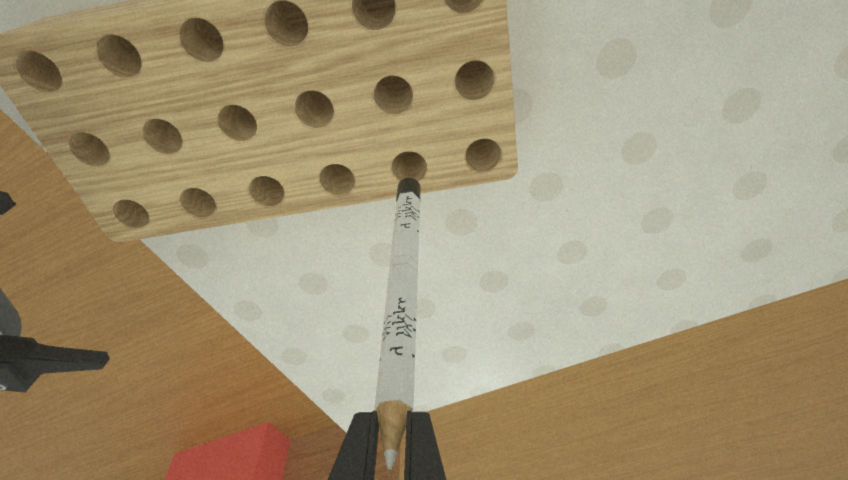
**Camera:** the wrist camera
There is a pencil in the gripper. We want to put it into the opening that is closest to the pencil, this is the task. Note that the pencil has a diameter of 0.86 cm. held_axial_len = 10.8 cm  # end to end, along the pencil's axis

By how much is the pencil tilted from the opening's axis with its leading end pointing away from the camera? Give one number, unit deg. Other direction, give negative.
-0.1

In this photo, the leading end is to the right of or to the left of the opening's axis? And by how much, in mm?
0 mm

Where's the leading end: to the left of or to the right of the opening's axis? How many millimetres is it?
0 mm

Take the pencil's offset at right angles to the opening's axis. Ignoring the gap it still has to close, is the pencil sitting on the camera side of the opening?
Yes

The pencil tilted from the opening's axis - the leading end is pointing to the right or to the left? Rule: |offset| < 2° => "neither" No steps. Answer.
neither

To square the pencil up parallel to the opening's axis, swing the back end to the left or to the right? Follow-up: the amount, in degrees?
1.4° right
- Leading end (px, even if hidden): [409, 186]
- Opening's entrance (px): [409, 168]
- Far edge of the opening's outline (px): [408, 184]
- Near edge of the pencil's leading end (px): [409, 178]
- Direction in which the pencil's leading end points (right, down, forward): [0.00, -0.60, 0.80]
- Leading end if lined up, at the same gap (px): [408, 198]
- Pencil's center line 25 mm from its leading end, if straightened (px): [408, 224]
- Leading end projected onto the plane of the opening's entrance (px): [409, 157]
